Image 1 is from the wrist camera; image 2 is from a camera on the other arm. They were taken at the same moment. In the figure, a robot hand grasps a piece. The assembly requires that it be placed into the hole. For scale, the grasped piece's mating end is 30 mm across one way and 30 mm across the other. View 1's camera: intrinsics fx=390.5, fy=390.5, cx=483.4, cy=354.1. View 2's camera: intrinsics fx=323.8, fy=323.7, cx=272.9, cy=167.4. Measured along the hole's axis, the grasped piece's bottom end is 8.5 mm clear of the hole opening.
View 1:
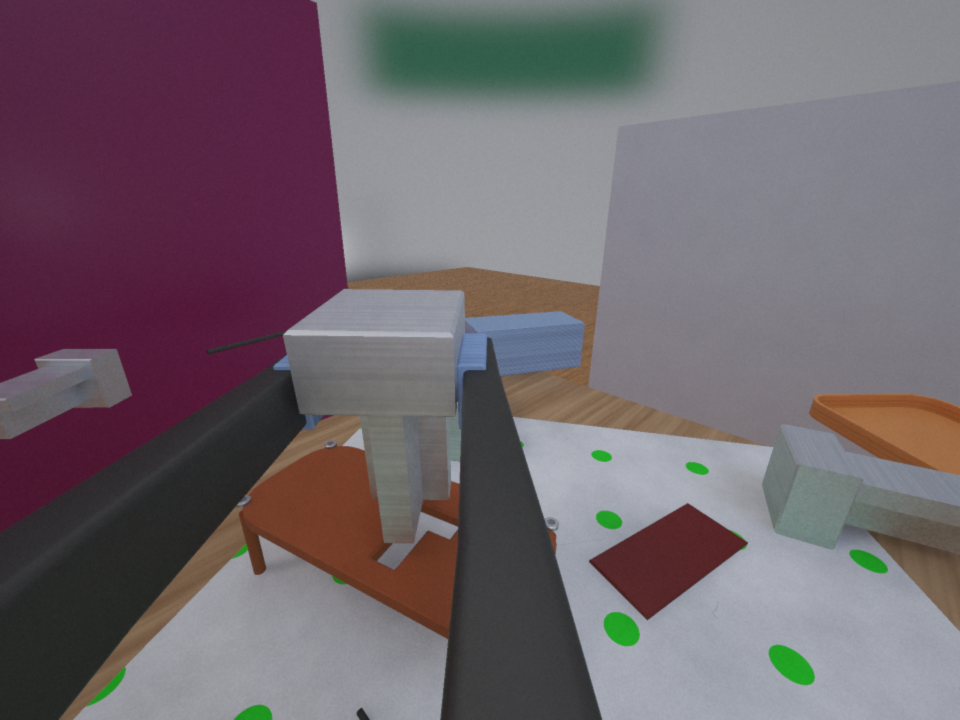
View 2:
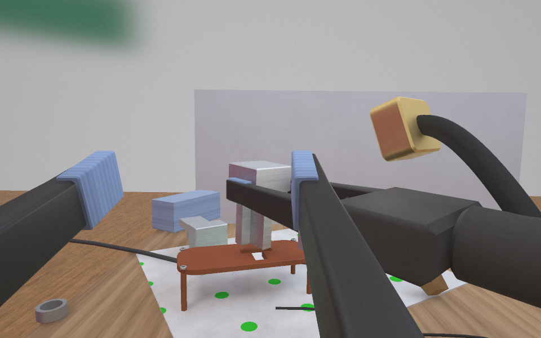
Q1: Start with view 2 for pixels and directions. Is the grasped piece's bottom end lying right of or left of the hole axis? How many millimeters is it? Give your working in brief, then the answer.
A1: Lower end at (256, 244), hole at (257, 253)
Gap along the axis ≈ 8.5 mm
Pushed straight in, it lands at (256, 253)
Its miss has a component of 1.1 px left
Scale that way ≈ 1.02 px/mm
Offset = 1.1 / 1.02 = 1.1 mm
Answer: Left, 1.1 mm
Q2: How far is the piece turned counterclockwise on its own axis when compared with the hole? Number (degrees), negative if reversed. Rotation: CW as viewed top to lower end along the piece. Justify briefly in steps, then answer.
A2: Across its lower end, its midline runs from (245, 247) to (267, 241)
Matched to the hole, that would run from (242, 245) to (270, 243)
So it's rolled about 26° counterclockwise
Answer: 26
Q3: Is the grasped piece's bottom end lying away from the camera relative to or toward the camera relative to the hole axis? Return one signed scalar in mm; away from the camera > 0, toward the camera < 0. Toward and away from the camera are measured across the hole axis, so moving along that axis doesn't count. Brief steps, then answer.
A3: View 2: lower end at (256, 244), hole at (257, 253)
View 1: lower end at (407, 511), hole at (408, 532)
Let g be the gap along the axis, d the offset away from view 2's camera, and s the offset to the right in view 2
s ≈ -1.1 mm
In view 2 it looks 8.3 mm out along the axis: 0.94 g + 0.35 d = 8.3
In view 1 it looks 0.1 mm across the axis (right is positive): 0.8 d + 0.6 s = 0.1
Solving: g = 8.5 mm, d = 1.0 mm
Answer: 1.0
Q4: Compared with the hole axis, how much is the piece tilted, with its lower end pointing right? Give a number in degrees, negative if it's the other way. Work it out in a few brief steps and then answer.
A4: Lower end at (256, 244)
50 mm back along its center line: (258, 194)
If it were straight, that would be at (256, 194)
The difference has a component of 1.9 px right
At about 1.04 px/mm, that's 1.9 / 1.04 = 1.8 mm
Its top leans asin(1.8 / 50) = 2° that way, so its lower end points left
Answer: -2
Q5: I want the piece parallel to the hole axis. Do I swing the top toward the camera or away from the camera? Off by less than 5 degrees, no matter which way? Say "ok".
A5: ok
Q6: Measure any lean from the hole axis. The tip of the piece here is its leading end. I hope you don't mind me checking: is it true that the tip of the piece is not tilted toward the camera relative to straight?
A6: Yes
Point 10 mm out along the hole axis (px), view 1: (407, 510)
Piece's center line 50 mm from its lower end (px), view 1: (396, 395)
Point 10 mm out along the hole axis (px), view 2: (257, 243)
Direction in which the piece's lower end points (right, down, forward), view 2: [-0.05, 0.99, 0.15]
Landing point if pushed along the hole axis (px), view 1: (408, 529)
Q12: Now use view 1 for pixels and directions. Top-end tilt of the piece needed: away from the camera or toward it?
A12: The top end needs tilting 3° away from the camera.
